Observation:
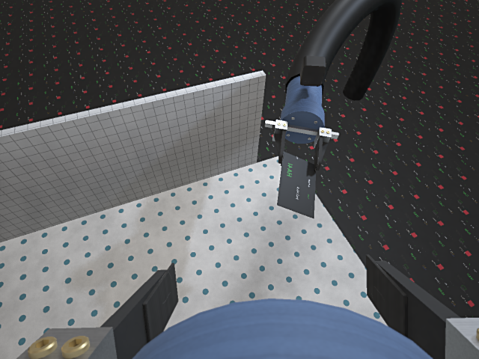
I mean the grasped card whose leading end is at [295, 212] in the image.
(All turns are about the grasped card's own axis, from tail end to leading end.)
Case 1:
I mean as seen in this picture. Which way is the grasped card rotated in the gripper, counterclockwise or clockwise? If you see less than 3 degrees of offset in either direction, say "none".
clockwise

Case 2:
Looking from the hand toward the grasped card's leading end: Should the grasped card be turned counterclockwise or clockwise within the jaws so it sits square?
clockwise

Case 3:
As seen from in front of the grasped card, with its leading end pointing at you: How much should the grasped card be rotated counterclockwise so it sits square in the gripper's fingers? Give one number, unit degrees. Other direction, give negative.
19.4
